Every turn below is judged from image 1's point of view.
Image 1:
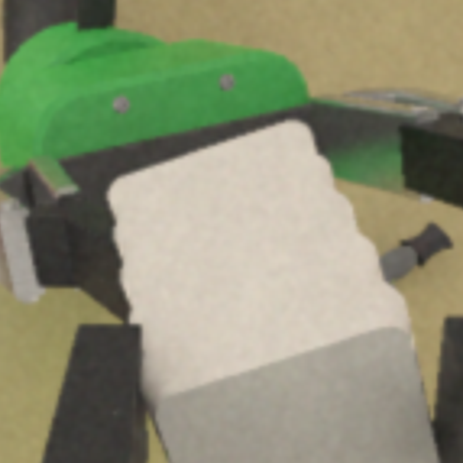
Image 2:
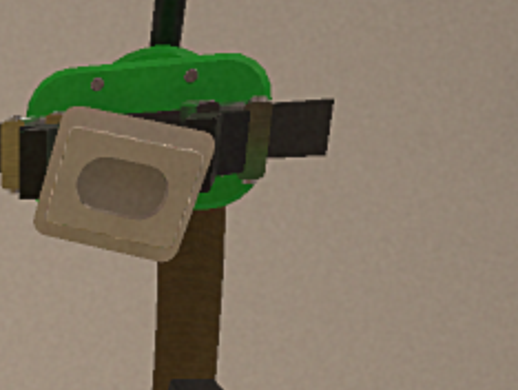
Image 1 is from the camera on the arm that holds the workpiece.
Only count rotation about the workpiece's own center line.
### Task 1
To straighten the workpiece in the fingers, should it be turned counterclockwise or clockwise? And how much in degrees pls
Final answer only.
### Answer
clockwise, 15.2 degrees
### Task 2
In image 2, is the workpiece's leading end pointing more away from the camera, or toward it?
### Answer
toward
